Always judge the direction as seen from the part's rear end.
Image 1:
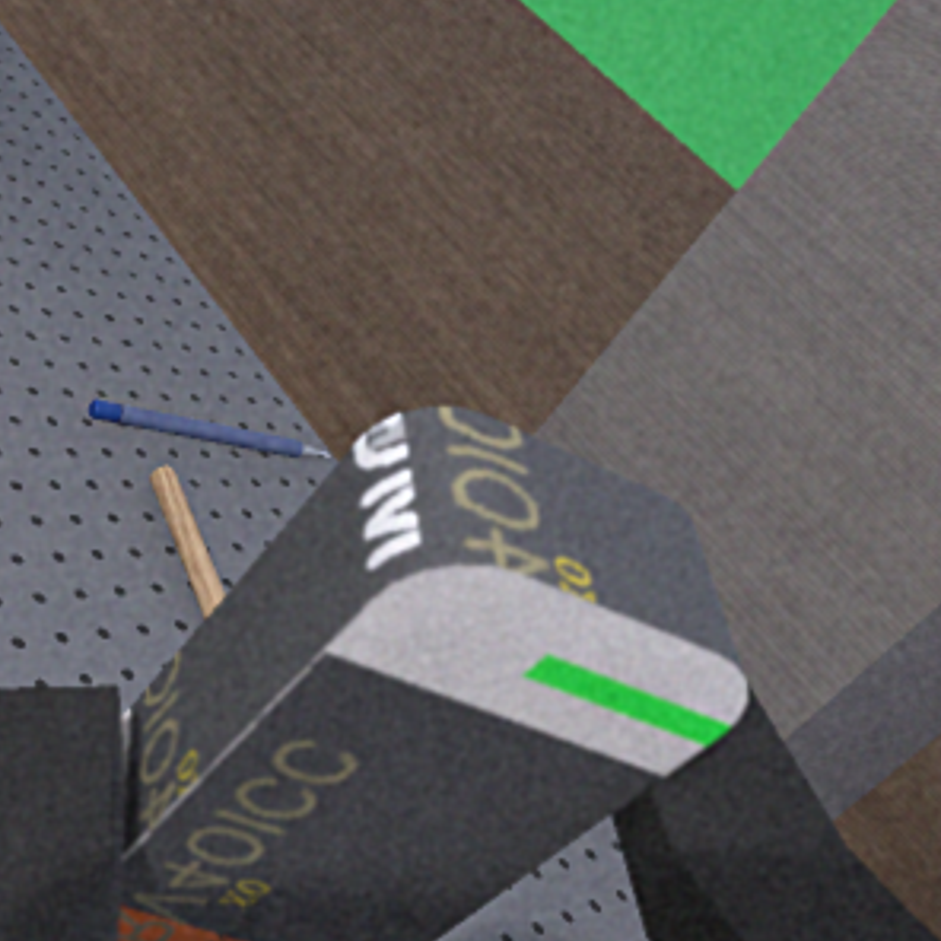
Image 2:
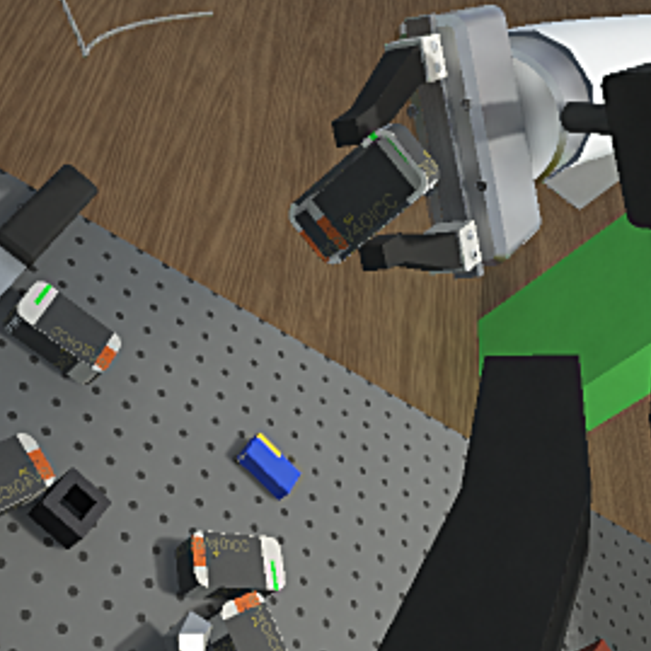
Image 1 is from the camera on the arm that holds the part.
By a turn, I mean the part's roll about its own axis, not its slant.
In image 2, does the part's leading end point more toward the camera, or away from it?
toward
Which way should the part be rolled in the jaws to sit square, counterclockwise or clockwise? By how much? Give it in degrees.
counterclockwise, 30°
